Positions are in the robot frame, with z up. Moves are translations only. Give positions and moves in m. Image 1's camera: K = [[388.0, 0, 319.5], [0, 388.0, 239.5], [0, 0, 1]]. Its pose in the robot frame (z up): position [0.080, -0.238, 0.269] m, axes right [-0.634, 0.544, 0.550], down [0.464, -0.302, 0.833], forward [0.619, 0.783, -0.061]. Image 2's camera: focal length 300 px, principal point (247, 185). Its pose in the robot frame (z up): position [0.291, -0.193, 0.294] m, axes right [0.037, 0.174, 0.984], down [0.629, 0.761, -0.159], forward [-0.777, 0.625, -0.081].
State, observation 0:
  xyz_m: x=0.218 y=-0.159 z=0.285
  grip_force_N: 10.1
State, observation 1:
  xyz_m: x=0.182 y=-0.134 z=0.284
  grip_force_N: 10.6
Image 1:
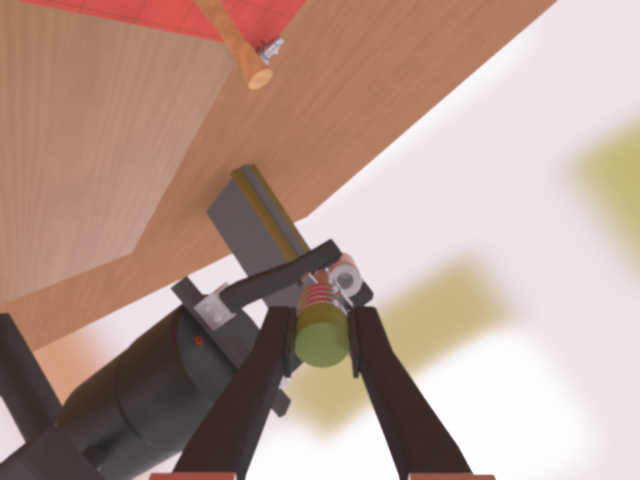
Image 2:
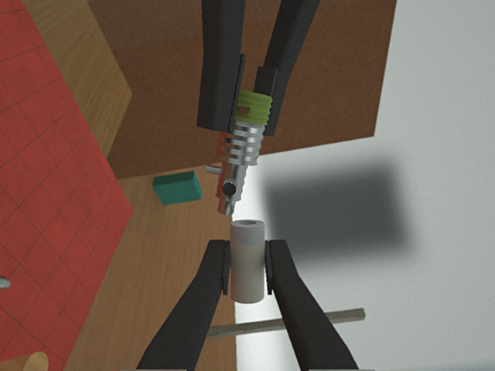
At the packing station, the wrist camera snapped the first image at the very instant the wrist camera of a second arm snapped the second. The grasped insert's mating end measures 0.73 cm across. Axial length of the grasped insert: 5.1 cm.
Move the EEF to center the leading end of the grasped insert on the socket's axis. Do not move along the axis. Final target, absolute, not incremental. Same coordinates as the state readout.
x=0.177 y=-0.129 z=0.293
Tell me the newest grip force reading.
10.6 N
